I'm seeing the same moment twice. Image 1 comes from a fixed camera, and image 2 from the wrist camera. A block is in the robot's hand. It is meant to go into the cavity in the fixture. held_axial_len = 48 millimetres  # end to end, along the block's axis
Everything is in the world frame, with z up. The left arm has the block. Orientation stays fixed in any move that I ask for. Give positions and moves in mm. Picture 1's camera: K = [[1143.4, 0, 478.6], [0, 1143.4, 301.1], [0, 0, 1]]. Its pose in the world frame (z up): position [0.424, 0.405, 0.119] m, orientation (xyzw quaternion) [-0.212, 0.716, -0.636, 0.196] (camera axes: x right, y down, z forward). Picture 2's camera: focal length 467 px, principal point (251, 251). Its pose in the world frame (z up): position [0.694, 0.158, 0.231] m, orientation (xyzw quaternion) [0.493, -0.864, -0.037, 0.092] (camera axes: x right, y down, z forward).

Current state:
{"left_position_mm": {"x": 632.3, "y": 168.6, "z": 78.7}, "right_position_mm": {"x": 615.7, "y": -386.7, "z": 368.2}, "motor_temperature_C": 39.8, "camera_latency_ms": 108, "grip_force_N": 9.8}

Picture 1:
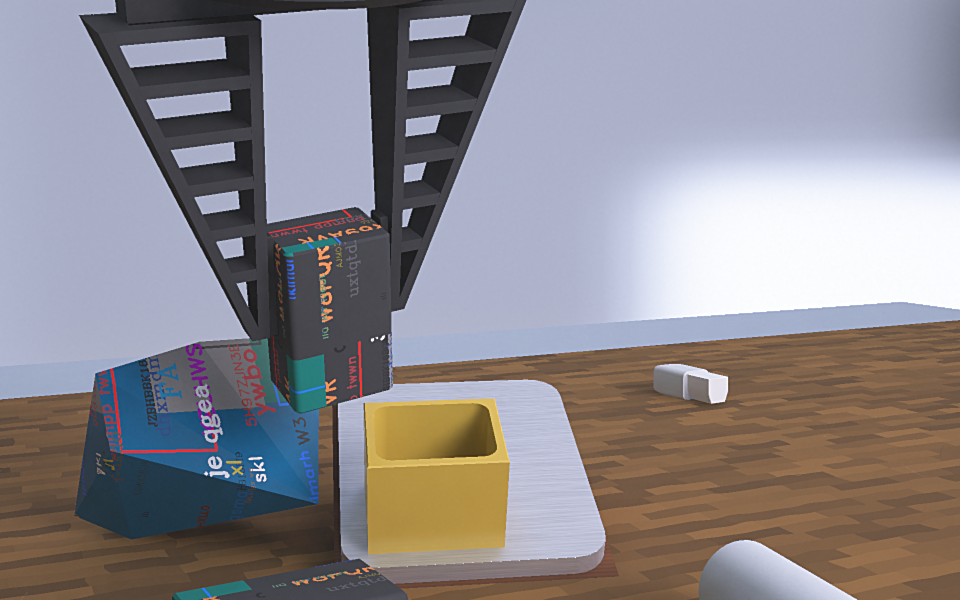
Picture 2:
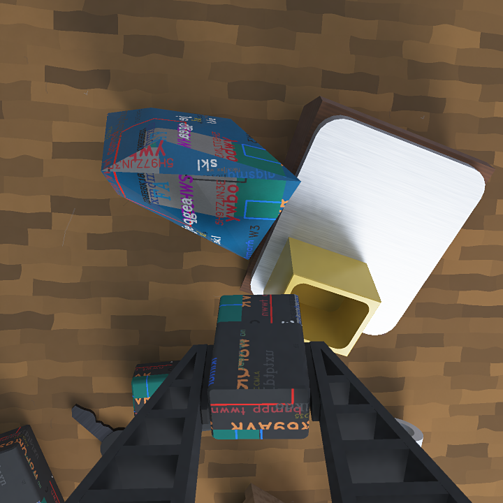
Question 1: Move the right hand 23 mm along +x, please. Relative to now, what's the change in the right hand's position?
{"x": 23.0, "y": 0.0, "z": 0.0}

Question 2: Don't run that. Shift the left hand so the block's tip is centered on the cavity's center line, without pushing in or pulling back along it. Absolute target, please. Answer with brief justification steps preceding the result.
Now at {"x": 632.3, "y": 168.6, "z": 78.7}
Move by {"x": -23.4, "y": -17.5, "z": -0.8}
x: 632.3 - 23.4 = 608.9
y: 168.6 - 17.5 = 151.1
z: 78.7 - 0.8 = 77.9
Final answer: {"x": 608.9, "y": 151.1, "z": 77.9}

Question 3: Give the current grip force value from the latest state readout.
9.8 N
